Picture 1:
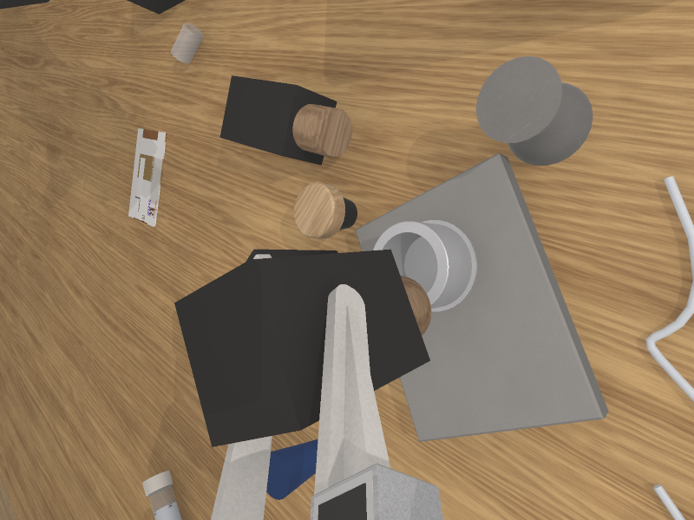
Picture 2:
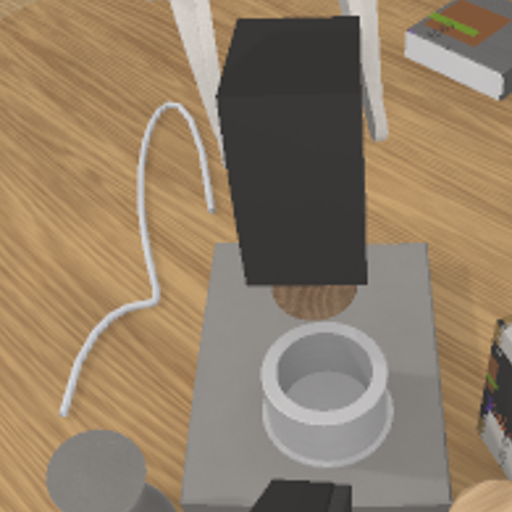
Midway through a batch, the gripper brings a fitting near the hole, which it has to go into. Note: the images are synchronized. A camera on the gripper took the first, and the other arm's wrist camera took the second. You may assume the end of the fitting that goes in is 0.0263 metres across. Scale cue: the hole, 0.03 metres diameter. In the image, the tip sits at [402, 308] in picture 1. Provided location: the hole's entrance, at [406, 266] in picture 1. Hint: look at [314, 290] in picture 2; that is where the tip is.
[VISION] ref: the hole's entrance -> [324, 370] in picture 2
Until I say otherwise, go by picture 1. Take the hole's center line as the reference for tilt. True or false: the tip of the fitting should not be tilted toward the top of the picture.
True
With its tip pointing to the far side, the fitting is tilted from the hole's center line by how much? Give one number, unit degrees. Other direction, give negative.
3
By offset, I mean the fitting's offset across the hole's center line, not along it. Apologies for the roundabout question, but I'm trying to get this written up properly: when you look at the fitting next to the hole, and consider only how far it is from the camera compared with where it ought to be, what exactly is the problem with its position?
It's too close to the camera
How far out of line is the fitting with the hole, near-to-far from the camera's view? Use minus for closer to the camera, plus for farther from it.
-6.7 mm
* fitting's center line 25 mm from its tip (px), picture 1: [366, 319]
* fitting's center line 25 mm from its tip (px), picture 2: [308, 230]
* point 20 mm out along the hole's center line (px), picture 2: [321, 331]
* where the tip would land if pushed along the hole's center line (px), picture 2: [317, 325]
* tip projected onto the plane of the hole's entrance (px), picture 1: [424, 304]
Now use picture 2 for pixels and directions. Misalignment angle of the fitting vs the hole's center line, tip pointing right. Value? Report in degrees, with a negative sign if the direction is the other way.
1
